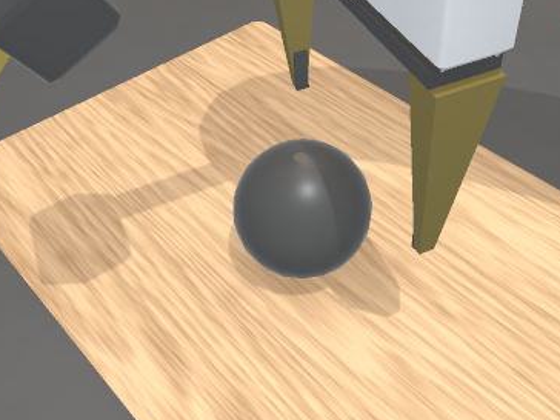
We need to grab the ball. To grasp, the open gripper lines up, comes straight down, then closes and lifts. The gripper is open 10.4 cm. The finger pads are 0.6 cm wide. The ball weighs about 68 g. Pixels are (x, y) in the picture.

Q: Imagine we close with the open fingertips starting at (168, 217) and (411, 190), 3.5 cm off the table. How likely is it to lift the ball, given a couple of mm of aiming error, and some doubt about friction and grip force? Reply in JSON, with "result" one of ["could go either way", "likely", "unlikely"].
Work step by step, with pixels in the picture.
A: Way in: clear.
The fingers overlap it by 2.5 cm from their tips.
Width at the pads: 5.8 cm
Once gripped, the pads press on it about 10° from head-on.
Weight: about 68 g
Center of mass: (303, 208), 0.2 cm horizontally from the middle of where it's gripped
The pads can hold that.
Answer: {"result": "likely"}
